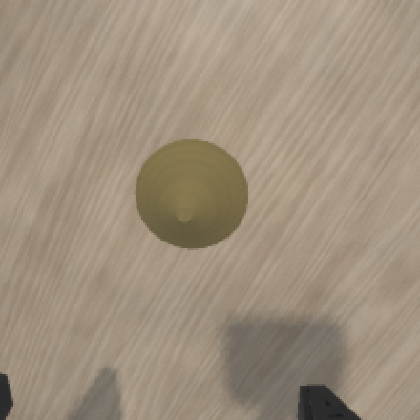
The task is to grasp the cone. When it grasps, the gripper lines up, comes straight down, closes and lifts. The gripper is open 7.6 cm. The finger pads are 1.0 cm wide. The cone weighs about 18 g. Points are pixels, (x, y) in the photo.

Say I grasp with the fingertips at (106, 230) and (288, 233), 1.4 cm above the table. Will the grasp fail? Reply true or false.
true
